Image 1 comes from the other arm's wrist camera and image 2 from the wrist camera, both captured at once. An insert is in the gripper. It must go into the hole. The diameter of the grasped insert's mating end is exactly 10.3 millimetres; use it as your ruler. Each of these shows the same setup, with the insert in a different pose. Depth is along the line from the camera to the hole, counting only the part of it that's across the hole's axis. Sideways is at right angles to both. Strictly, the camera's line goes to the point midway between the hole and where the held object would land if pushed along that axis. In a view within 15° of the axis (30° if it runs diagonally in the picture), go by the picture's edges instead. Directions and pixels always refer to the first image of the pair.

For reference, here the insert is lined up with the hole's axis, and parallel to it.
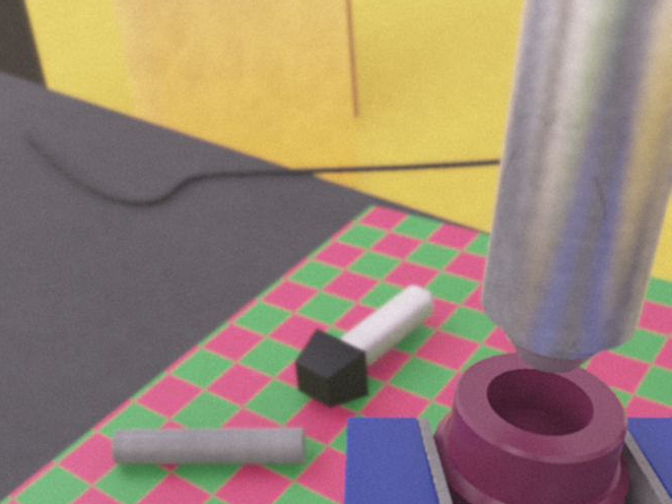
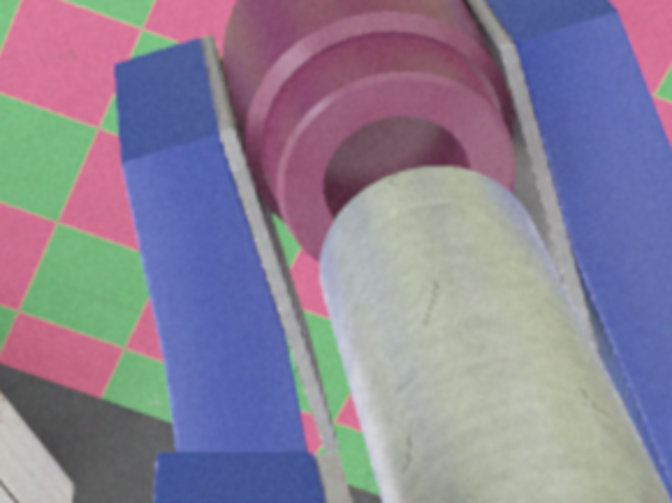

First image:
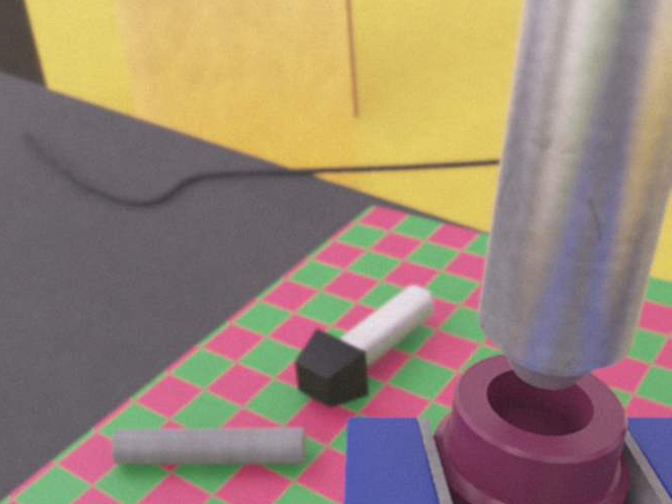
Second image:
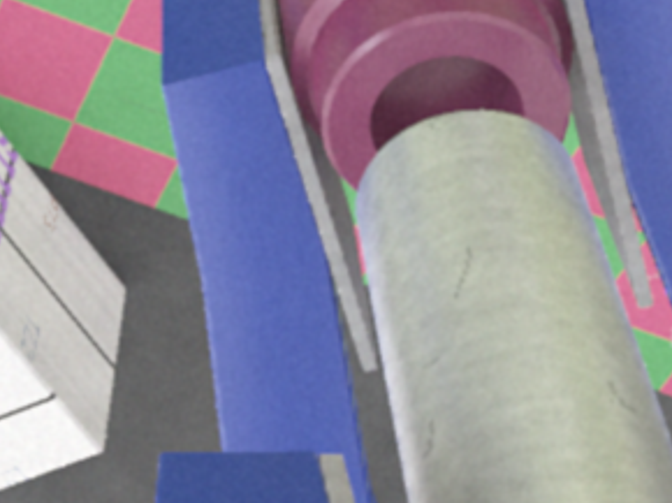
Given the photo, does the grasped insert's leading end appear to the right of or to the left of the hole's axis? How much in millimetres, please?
left, 0.1 mm
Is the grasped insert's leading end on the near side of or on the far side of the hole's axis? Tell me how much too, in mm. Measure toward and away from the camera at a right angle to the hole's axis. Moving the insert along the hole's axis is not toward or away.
0.0 mm

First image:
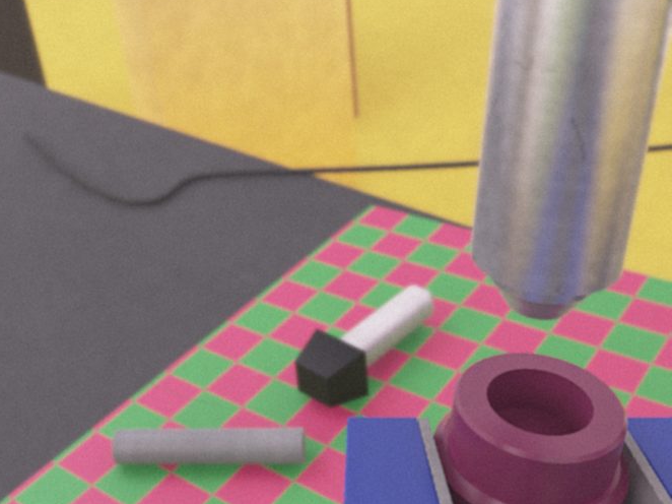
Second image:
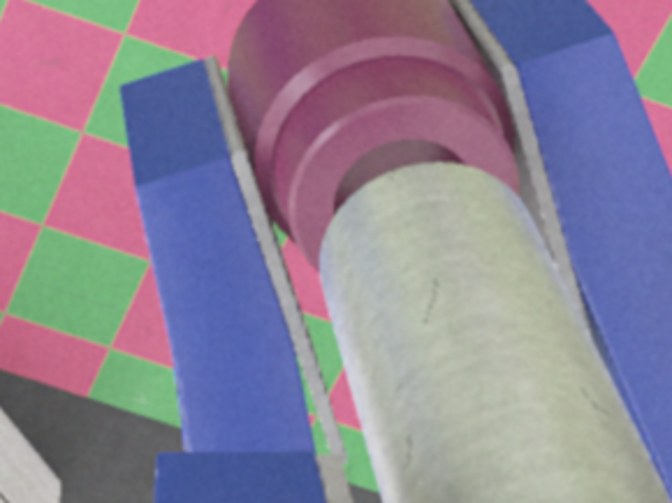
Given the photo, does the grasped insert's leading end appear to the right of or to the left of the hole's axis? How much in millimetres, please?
left, 1.9 mm
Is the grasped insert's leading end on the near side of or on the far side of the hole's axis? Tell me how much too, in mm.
far side, 3.8 mm

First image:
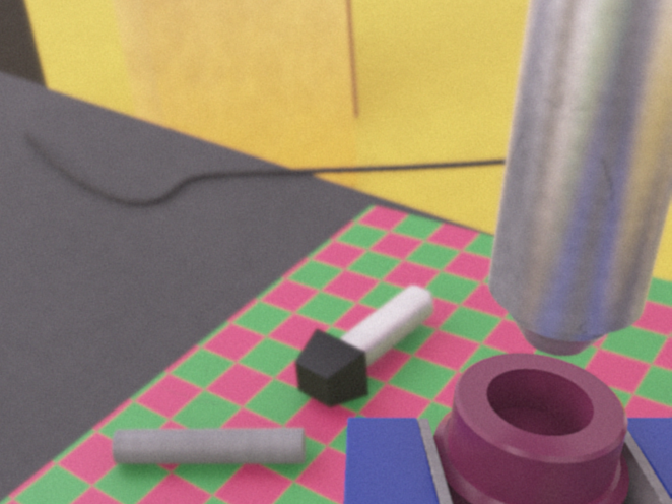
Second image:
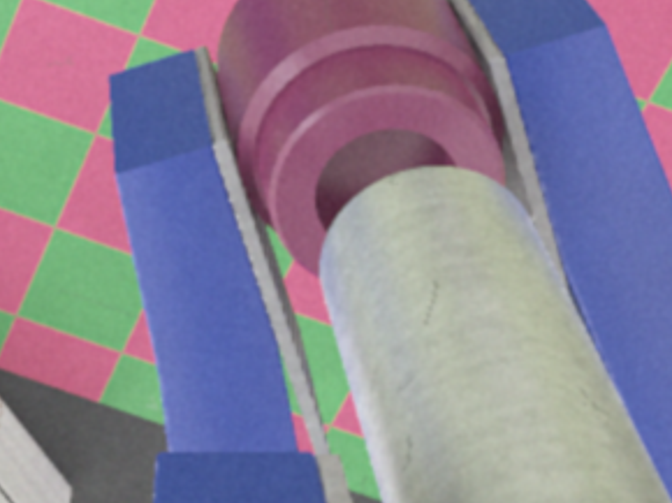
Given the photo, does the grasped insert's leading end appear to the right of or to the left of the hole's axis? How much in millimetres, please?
right, 0.3 mm
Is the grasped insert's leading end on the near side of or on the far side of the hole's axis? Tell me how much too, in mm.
far side, 1.5 mm

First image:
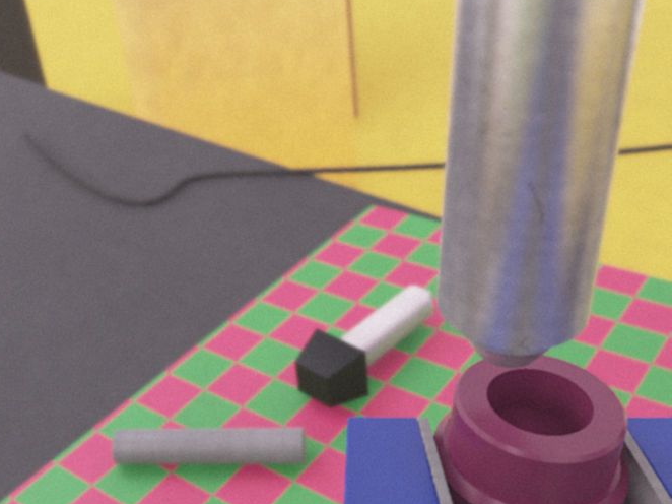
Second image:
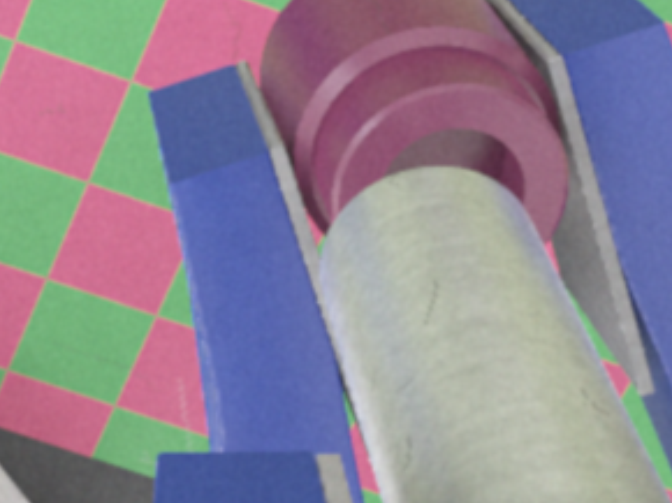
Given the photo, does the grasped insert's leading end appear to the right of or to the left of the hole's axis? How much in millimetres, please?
left, 4.0 mm
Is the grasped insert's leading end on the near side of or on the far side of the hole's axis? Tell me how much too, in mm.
far side, 0.5 mm
